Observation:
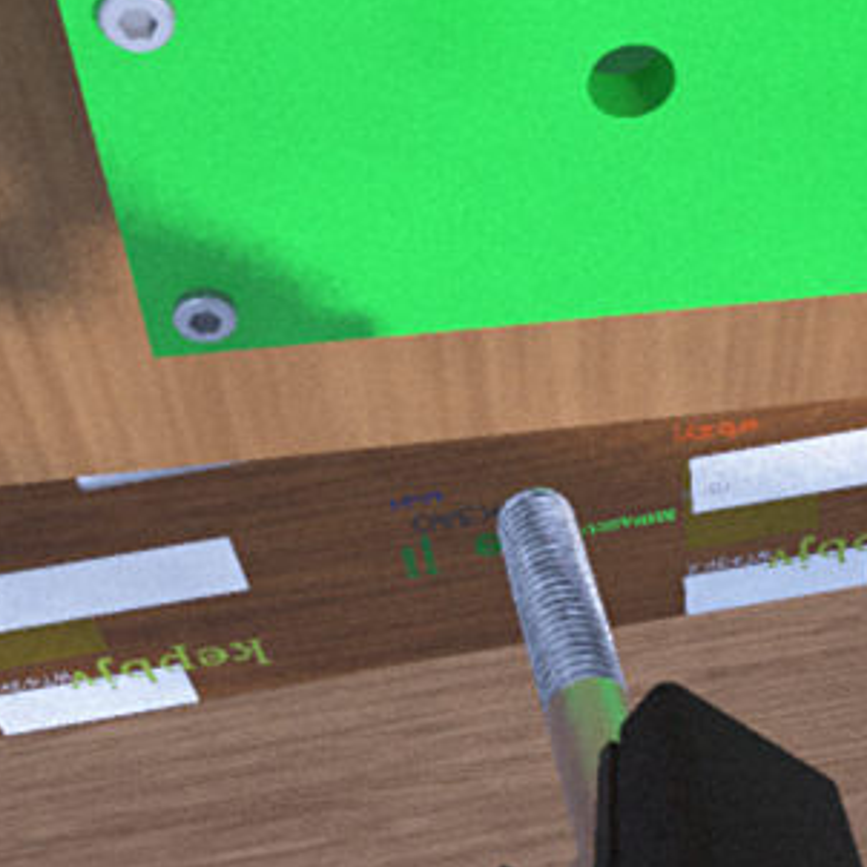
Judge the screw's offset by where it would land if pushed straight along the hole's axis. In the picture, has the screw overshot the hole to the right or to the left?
It has overshot to the left.
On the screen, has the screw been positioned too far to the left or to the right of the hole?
It has been positioned too far to the left.
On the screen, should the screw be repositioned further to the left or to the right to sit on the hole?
It should be repositioned further to the right.
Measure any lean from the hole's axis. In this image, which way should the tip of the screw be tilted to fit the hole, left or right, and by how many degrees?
Right, 5 degrees
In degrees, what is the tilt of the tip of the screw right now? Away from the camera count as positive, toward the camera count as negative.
+15°
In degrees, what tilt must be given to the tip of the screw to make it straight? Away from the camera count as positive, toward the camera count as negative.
-15°
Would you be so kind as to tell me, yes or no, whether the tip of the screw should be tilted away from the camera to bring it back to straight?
No
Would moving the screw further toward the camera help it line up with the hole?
Yes
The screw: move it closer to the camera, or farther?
Closer
